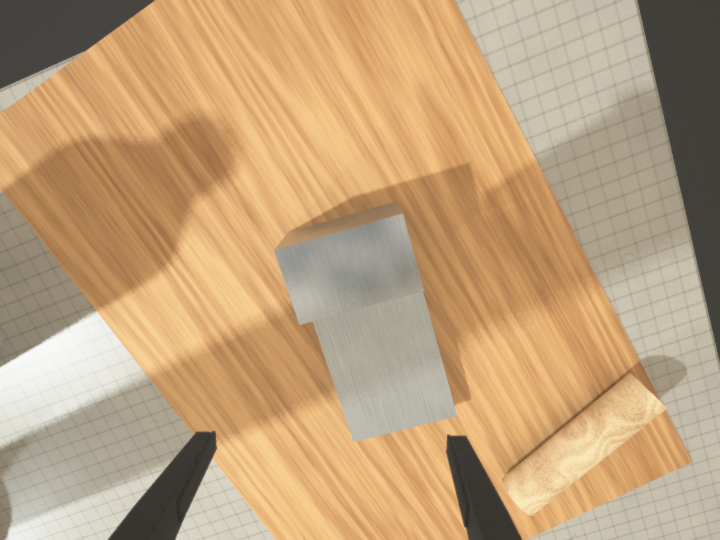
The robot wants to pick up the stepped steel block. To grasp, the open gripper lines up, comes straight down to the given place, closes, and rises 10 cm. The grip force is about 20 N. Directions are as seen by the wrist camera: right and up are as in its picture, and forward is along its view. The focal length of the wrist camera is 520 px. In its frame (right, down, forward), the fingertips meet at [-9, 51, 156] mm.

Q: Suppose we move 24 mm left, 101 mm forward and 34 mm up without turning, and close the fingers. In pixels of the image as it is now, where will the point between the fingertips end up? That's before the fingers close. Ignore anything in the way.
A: [294, 305]

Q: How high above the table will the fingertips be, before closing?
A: 15 mm

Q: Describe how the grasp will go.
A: A finger catches its edge, and pushes it aside.

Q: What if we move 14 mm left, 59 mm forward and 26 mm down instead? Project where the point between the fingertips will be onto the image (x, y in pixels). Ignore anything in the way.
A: [306, 456]

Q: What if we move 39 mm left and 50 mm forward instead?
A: [239, 399]

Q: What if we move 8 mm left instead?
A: [304, 441]
